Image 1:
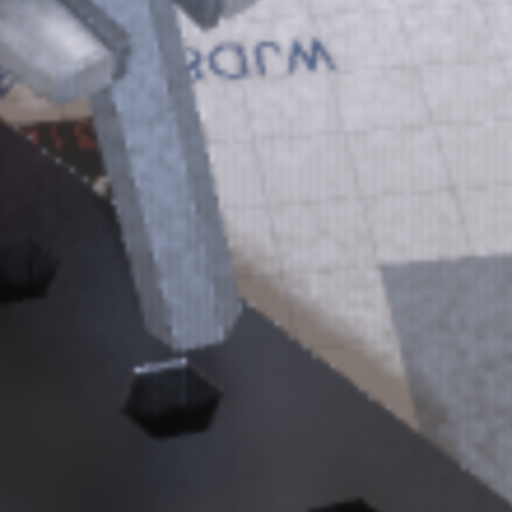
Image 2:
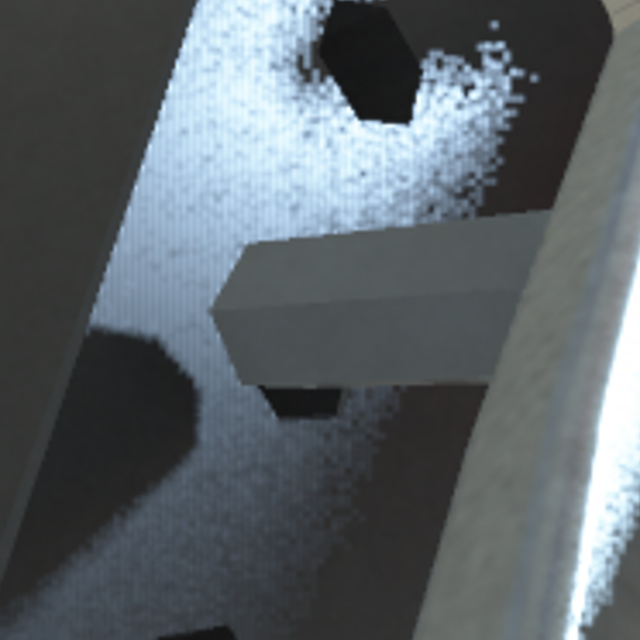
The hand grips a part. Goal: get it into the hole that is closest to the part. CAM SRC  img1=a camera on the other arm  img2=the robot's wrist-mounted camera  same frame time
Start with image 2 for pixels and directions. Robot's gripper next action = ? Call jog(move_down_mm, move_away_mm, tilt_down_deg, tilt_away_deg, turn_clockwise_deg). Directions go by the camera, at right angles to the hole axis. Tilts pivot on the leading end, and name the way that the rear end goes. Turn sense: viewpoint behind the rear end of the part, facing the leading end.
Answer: jog(2.5, 6.3, -11, 10, -5)
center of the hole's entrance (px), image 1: (171, 399)
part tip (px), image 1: (195, 324)
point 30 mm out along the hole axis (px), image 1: (168, 200)
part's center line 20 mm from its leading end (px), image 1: (159, 171)
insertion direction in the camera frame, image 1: [0.03, 0.64, 0.77]
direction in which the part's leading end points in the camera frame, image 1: [0.21, 0.75, 0.62]
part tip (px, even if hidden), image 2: (273, 316)
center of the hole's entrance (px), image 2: (299, 347)
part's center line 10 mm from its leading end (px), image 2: (375, 309)
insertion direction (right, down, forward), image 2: [-0.82, 0.29, 0.49]
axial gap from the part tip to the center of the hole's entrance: 0.50 cm
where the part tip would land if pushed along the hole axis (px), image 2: (220, 336)
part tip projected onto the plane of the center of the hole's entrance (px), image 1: (195, 354)
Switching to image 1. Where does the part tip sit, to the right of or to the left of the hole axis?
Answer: right
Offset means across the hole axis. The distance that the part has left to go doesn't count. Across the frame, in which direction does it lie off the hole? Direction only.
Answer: right
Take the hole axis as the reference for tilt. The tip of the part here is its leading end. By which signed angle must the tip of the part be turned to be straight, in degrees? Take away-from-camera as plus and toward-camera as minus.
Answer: +10°
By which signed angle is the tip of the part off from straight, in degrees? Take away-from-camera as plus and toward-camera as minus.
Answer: -10°
